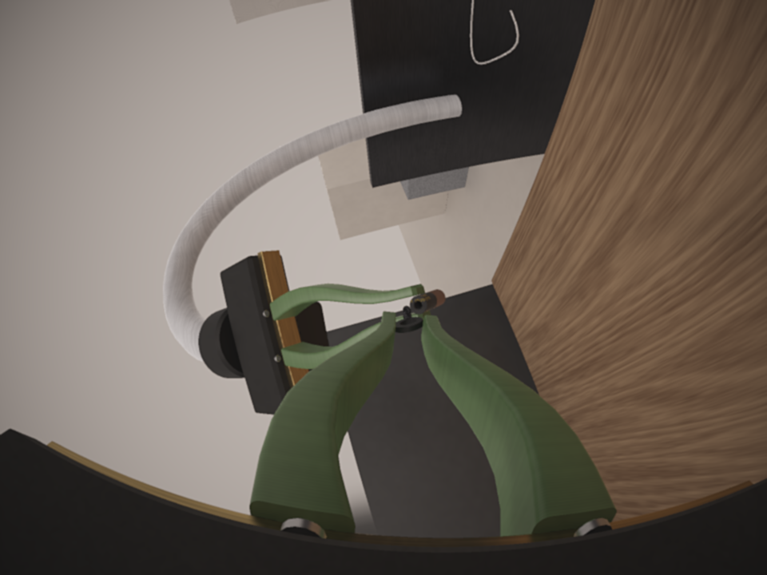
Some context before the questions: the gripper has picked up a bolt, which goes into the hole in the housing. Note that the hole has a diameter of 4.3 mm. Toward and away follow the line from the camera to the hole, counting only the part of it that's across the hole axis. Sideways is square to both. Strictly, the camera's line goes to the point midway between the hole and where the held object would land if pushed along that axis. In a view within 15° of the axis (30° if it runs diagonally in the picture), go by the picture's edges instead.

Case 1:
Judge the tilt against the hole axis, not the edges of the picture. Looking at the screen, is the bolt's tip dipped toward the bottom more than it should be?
No
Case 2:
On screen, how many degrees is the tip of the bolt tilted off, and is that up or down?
15°, up
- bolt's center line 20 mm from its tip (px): (407, 320)
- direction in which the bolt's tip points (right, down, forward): [0.03, -0.20, 0.98]
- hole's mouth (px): (417, 305)
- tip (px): (406, 309)
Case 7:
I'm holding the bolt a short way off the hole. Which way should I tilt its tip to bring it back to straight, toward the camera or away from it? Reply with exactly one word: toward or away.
toward
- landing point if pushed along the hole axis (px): (409, 308)
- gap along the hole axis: 3.5 mm
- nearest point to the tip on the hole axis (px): (415, 306)
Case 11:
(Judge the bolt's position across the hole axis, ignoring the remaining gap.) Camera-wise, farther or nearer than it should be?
Farther
